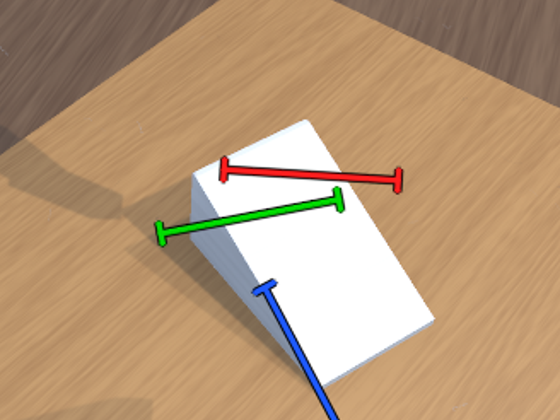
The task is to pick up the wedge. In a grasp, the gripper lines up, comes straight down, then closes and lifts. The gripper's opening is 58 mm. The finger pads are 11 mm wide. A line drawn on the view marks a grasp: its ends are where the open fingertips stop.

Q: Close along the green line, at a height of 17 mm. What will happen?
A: A finger hits the wedge on the way in.
